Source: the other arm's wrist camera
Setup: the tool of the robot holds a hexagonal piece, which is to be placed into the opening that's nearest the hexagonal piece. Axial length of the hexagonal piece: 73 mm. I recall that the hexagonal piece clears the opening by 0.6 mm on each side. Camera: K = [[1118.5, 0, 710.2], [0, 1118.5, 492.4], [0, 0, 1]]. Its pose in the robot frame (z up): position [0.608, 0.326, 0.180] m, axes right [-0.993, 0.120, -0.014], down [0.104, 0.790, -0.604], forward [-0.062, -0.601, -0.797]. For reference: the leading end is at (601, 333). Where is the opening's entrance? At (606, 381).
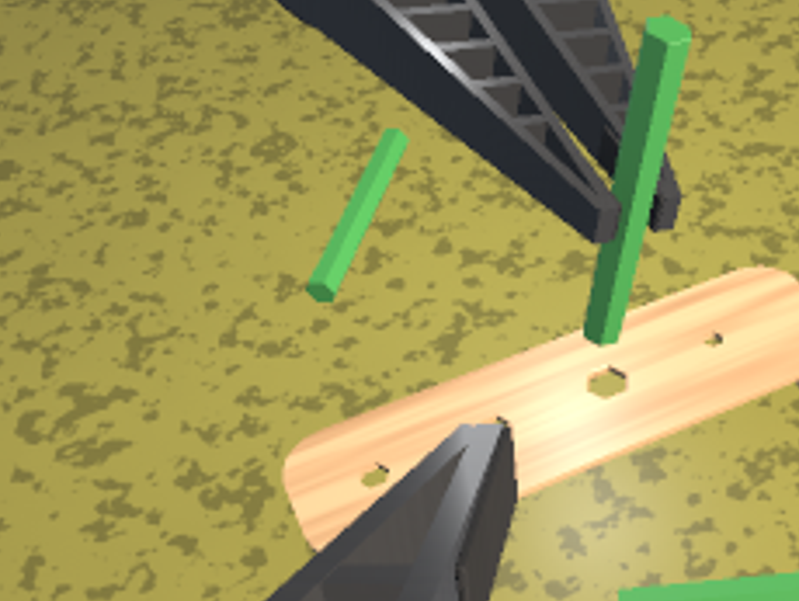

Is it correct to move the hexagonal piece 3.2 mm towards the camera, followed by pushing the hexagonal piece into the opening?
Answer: Not yet. That move goes the wrong way. Tilt the hexagonal piece's top 14° left, pivoting on its leading end. Twist it 3° clockwise, as seen from its top. Shift the hexagonal piece 3.2 mm away from the camera. Then push it straight in.
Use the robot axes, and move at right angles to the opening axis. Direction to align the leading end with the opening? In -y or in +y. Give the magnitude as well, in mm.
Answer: -y, 3.2 mm
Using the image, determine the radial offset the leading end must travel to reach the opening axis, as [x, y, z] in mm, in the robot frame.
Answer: [0.2, -3.2, 0.0]
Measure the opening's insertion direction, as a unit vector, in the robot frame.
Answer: [0.00, 0.00, -1.00]
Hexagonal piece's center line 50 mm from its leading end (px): (643, 140)
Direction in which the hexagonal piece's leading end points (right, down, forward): [-0.23, 0.61, 0.76]
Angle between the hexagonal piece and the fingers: 90°
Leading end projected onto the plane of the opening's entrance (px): (608, 391)
